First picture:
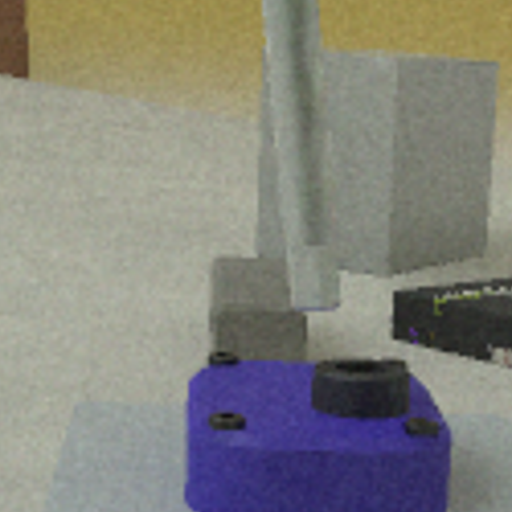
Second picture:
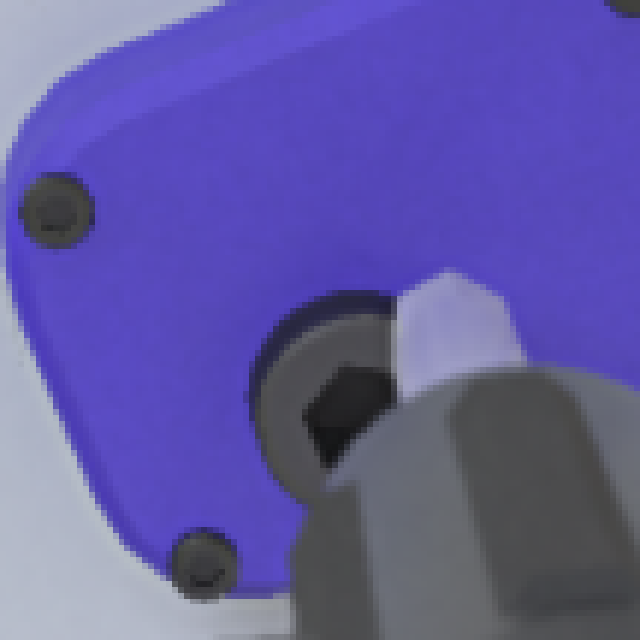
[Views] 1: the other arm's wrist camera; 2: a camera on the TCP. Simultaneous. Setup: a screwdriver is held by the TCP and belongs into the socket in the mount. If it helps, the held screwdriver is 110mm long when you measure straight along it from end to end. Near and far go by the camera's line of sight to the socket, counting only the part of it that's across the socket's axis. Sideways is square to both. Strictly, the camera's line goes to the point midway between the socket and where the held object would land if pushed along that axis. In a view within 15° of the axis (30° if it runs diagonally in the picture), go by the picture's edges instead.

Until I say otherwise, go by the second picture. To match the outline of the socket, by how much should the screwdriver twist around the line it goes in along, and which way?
Anticlockwise, 22°.
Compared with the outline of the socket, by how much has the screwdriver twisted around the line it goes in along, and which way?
Clockwise, 22°.
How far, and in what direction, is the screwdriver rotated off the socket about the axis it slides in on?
22 degrees clockwise
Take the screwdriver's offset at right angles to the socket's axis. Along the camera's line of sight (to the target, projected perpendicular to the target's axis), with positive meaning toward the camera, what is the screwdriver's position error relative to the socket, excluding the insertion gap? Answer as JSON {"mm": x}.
{"mm": 6.4}
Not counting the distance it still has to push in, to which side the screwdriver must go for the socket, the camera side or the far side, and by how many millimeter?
To the far side, 6.4 mm.
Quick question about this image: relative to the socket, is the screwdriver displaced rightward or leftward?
It's displaced rightward.
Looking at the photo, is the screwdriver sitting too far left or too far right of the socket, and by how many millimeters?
Too far right, 7.4 mm
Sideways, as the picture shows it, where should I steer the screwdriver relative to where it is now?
Further left
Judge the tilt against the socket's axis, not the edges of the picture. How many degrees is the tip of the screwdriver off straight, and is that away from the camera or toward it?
7°, away from the camera
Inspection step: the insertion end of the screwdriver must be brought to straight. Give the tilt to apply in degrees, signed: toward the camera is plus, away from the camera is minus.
7°
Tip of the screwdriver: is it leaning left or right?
Right.
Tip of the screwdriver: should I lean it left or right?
Left.
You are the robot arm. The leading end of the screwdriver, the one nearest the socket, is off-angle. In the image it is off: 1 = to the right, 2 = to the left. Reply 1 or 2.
1
